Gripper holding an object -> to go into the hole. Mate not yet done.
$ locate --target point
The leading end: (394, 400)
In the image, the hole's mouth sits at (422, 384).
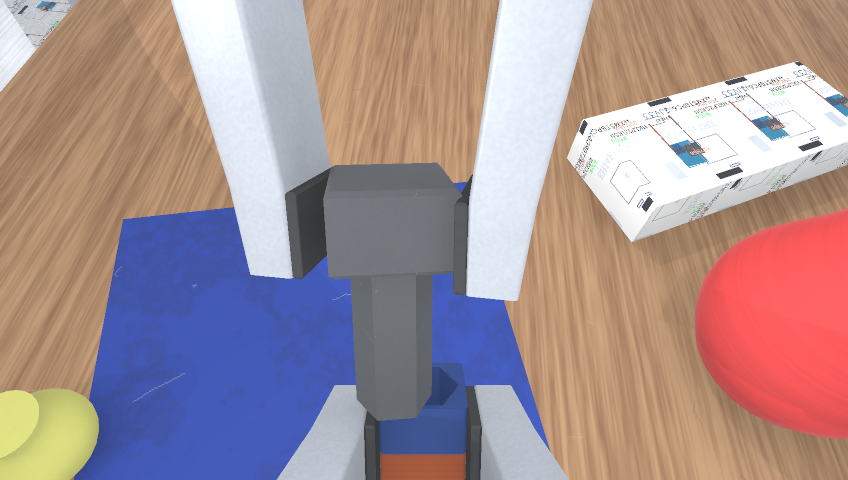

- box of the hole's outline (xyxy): [389, 366, 456, 404]
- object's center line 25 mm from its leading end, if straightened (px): (392, 301)
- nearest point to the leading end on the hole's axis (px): (422, 379)
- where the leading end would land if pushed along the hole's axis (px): (394, 405)
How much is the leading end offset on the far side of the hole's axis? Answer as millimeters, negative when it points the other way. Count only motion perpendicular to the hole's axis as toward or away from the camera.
-7
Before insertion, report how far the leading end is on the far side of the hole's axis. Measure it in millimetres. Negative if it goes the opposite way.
-7
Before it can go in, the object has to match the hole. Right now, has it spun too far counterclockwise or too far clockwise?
counterclockwise
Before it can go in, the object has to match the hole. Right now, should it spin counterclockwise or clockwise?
clockwise
